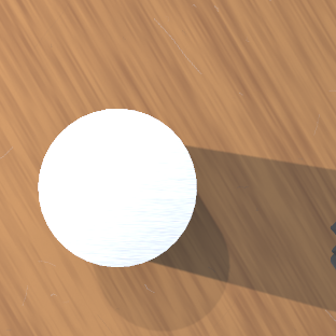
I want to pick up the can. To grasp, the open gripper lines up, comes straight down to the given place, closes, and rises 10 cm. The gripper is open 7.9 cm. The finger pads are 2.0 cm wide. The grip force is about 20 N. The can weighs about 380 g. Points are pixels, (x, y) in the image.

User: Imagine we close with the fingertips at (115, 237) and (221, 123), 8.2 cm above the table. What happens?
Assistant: A finger hits the can on the way in.
